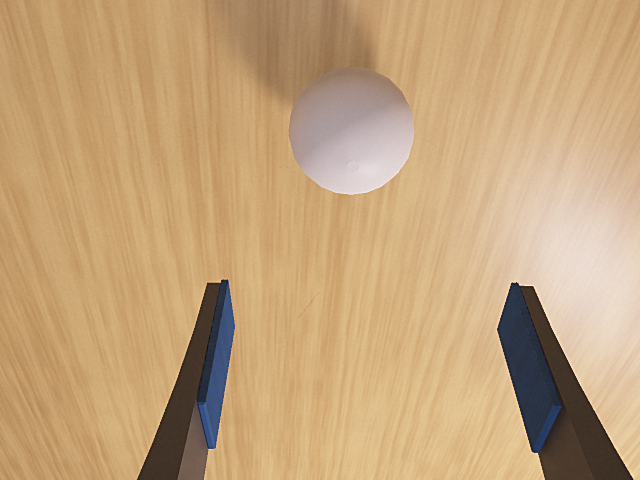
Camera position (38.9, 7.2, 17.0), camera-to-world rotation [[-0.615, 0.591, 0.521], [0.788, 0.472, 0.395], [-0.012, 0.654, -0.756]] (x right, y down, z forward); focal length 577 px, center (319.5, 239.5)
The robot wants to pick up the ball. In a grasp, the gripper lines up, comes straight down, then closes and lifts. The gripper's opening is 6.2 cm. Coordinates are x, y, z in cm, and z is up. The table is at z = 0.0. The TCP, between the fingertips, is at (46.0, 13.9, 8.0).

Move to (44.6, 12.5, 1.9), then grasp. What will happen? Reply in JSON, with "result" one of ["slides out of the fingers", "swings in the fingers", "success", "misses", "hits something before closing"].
{"result": "success"}

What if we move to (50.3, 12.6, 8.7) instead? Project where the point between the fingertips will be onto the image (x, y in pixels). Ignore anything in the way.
(215, 394)

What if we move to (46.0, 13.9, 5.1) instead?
(361, 225)

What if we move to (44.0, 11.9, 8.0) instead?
(354, 206)

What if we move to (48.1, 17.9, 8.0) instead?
(425, 405)
